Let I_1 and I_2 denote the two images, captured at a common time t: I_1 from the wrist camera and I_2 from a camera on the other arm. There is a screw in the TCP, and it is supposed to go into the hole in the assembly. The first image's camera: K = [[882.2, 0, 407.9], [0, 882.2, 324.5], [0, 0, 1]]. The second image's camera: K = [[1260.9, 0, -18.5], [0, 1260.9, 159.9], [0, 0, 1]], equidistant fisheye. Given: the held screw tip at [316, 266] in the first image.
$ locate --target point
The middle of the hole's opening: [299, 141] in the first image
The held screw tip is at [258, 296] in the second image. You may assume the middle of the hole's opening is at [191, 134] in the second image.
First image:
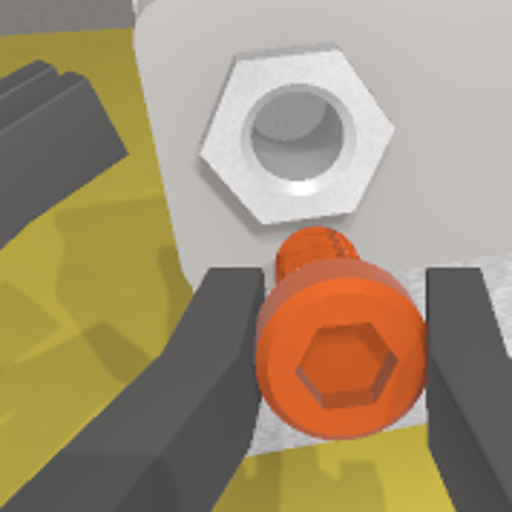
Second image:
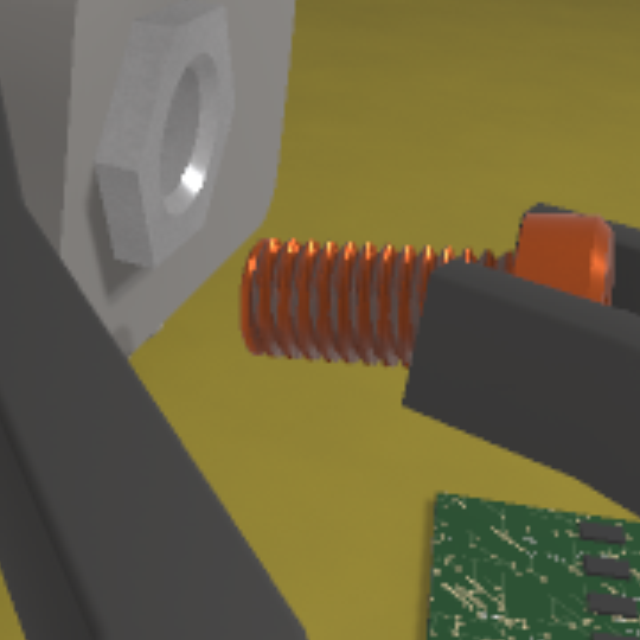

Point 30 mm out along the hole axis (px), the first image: [322, 208]
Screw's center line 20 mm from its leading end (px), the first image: [327, 303]
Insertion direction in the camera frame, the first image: [-0.22, -0.52, 0.83]
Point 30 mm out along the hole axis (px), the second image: [418, 179]
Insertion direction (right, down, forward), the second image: [-0.87, -0.19, 0.46]
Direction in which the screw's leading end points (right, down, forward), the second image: [-0.85, -0.03, 0.52]
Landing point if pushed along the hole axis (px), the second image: [175, 276]
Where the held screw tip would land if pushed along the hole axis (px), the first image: [308, 238]

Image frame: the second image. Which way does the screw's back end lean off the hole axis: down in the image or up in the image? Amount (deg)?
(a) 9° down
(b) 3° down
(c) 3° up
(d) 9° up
d

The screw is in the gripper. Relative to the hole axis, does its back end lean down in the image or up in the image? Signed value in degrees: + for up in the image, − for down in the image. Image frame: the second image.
9

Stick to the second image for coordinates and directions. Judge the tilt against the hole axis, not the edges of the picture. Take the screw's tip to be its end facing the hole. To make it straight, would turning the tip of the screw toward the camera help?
Yes

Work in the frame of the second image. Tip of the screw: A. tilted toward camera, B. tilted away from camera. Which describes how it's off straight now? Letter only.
B

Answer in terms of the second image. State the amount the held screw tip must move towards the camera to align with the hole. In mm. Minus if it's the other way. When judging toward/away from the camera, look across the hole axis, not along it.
6.6

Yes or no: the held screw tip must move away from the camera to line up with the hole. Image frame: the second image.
No
